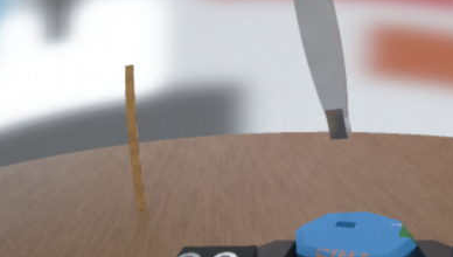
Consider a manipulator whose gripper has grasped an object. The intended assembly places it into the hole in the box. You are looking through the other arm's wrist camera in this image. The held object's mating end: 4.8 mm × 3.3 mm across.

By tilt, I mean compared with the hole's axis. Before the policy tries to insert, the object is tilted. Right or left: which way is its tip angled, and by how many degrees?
Right, 11 degrees

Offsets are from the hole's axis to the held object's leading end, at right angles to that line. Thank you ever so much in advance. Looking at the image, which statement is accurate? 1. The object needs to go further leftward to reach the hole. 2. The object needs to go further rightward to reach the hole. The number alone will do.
2

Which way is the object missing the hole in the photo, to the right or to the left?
It's missing it to the left.

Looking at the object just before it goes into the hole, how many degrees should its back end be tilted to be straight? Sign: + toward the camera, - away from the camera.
-8°

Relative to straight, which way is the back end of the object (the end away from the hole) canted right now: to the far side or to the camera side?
Camera side

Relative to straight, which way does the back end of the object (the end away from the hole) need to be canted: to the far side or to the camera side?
Far side
